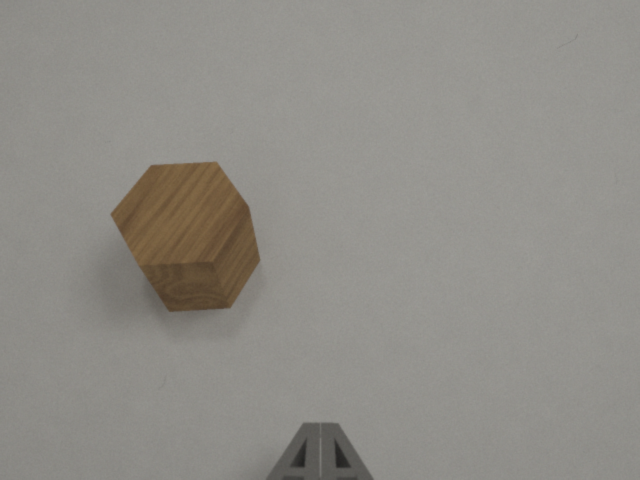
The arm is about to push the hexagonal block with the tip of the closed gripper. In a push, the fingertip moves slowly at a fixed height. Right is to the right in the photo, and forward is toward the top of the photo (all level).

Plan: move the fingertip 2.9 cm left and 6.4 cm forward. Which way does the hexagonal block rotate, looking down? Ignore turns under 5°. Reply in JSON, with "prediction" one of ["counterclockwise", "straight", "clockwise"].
{"prediction": "counterclockwise"}
